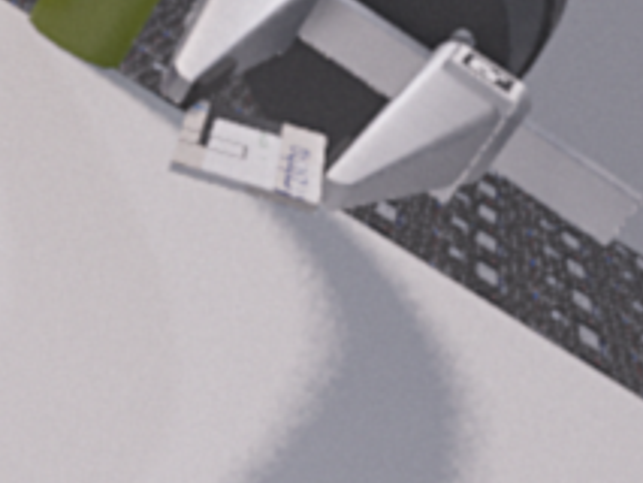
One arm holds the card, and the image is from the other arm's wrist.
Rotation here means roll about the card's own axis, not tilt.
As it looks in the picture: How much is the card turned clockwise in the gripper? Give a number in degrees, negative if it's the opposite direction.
-15
